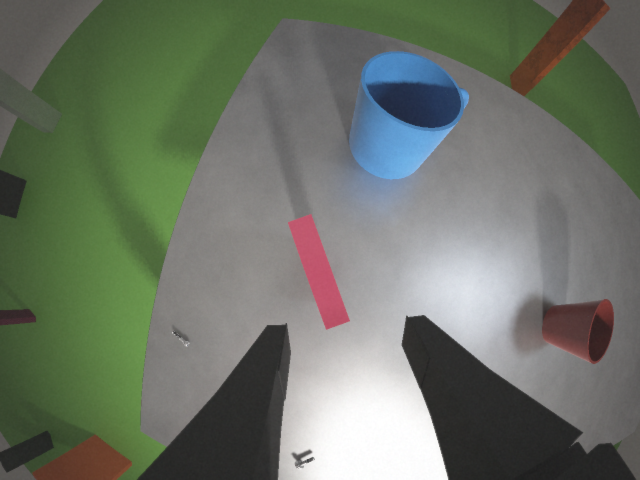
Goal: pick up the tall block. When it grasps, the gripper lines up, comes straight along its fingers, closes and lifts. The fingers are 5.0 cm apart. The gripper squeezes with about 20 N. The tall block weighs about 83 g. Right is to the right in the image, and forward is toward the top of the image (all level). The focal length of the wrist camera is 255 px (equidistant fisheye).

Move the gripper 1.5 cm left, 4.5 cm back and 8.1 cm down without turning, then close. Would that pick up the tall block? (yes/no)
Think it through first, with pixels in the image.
Open fingertips: (283, 367) and (348, 365)
Their height above the table: 6.1 cm
Way in: clear.
Between the pads: nothing. They close 3.9 cm to the side of it.
Answer: no
